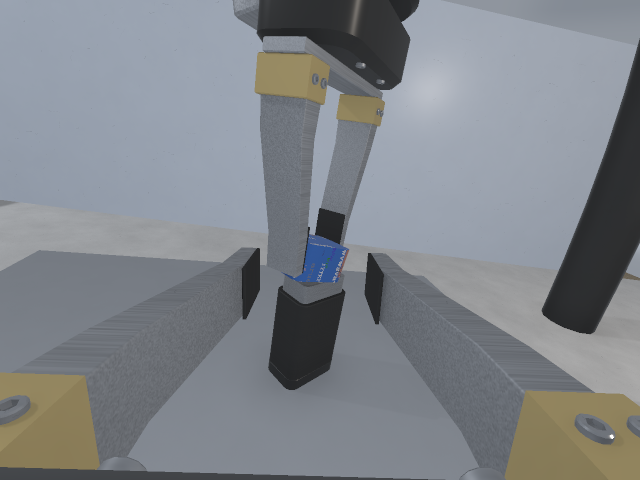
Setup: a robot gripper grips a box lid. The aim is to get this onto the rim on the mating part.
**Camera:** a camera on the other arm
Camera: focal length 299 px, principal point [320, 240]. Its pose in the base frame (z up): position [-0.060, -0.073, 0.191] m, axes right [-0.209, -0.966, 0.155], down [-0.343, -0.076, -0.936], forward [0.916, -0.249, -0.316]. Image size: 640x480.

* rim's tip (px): [315, 273]
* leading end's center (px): [304, 273]
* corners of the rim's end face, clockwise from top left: [282, 271], [322, 262], [346, 276], [306, 287]
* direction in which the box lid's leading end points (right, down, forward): [-0.32, 0.94, 0.14]
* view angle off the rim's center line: 65 deg
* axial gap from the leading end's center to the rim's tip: 9.8 mm
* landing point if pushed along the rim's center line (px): [303, 285]
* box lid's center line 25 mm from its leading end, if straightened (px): [310, 239]
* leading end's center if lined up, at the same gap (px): [317, 262]
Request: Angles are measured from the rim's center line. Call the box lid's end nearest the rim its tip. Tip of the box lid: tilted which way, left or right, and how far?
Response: 10° to the left
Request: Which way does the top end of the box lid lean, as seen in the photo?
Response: Right
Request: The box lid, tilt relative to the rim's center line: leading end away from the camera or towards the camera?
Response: towards
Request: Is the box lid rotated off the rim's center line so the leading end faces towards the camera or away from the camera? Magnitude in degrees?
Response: towards, 10 deg
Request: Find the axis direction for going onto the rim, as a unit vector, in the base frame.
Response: [0.00, 0.00, -1.00]
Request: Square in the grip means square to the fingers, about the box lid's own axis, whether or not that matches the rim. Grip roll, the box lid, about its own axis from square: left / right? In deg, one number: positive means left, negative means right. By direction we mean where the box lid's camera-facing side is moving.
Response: 19
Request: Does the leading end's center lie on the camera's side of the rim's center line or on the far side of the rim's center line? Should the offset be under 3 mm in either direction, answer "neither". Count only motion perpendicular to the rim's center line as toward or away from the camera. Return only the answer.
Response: camera's side
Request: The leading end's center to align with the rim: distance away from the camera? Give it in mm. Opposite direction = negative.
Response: 22.4
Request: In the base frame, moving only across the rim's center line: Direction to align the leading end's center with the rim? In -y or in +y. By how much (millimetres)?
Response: -y, 13.1 mm
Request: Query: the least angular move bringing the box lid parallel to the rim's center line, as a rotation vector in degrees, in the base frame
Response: [-12, -7, 0]
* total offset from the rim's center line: 23.7 mm
